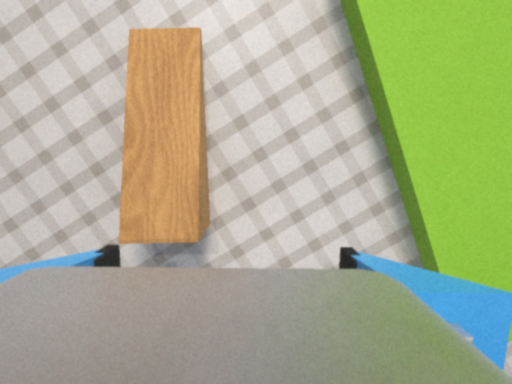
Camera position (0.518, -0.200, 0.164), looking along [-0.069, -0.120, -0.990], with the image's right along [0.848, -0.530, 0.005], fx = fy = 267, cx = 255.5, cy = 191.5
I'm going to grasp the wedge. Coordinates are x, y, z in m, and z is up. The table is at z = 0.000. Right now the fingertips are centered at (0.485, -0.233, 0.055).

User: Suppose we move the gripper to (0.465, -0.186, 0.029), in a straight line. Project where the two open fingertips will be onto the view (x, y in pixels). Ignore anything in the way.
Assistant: (59, 186) and (242, 188)

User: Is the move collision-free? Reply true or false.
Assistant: true

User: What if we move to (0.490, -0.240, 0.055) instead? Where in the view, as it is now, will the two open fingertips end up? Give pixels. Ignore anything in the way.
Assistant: (138, 269) and (355, 271)

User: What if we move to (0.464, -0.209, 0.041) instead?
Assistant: (69, 231) and (265, 233)
